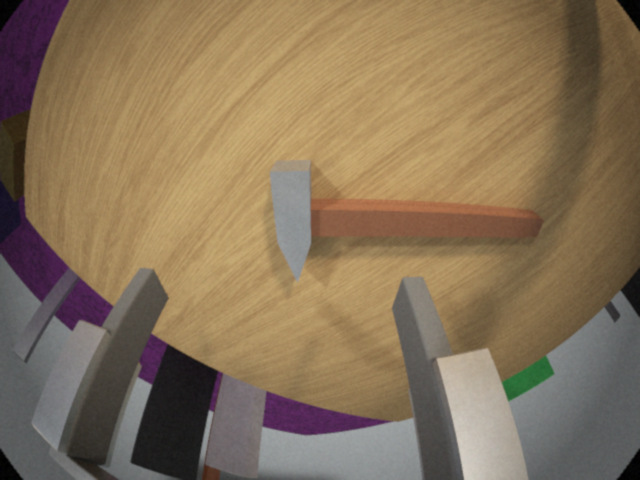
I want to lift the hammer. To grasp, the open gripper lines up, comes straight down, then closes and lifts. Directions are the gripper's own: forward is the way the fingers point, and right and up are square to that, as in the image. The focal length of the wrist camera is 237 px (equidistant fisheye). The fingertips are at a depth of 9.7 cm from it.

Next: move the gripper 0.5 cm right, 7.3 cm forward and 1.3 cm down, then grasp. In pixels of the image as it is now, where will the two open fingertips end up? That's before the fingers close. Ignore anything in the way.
[222, 224] and [372, 226]

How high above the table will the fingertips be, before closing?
1.0 cm

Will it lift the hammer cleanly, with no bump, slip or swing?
No
